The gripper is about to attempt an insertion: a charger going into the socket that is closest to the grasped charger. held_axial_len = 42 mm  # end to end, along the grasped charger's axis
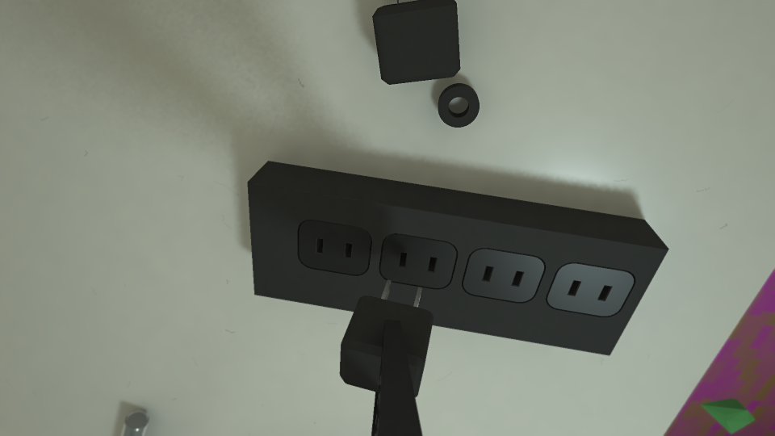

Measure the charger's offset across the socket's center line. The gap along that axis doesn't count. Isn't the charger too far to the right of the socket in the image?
No

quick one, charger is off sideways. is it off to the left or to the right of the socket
to the left

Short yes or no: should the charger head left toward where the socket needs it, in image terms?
No

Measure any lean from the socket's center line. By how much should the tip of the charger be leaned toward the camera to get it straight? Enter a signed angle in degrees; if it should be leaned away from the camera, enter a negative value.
-4°

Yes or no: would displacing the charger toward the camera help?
Yes

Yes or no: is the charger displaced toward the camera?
No

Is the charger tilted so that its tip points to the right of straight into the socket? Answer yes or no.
yes
